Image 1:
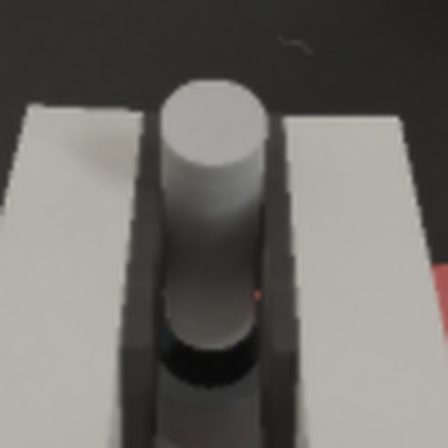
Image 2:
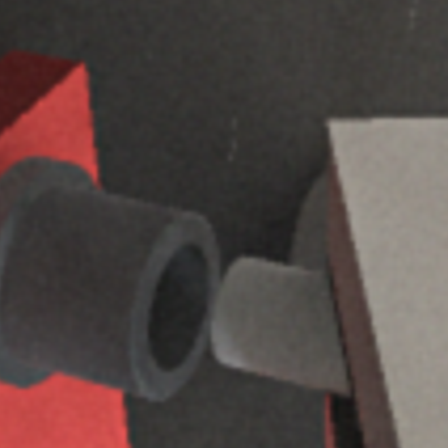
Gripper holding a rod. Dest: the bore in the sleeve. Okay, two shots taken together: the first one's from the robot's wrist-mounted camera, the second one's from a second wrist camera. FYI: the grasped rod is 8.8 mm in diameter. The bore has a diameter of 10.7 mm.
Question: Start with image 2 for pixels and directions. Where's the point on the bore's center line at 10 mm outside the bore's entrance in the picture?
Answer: (288, 333)
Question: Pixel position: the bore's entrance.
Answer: (180, 306)
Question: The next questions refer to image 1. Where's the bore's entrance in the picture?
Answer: (209, 343)
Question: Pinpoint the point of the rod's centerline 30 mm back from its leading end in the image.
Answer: (212, 170)
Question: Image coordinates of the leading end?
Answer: (210, 312)
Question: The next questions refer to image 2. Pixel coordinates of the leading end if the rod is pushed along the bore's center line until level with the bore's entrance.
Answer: (189, 298)
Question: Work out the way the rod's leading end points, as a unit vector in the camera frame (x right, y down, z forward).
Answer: [-0.87, -0.09, 0.48]
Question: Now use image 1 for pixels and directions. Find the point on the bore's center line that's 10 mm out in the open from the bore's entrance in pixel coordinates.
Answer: (209, 304)
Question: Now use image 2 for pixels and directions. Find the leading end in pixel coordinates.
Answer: (236, 310)
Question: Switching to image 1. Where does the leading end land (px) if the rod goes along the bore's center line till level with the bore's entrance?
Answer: (209, 329)
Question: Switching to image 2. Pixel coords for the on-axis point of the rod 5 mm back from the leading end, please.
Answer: (290, 323)
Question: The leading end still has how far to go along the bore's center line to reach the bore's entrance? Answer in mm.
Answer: 4.4 mm
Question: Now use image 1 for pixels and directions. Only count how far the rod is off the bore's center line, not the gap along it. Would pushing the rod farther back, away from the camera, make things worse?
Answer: Yes
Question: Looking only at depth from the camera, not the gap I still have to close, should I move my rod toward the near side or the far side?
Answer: Toward the near side.
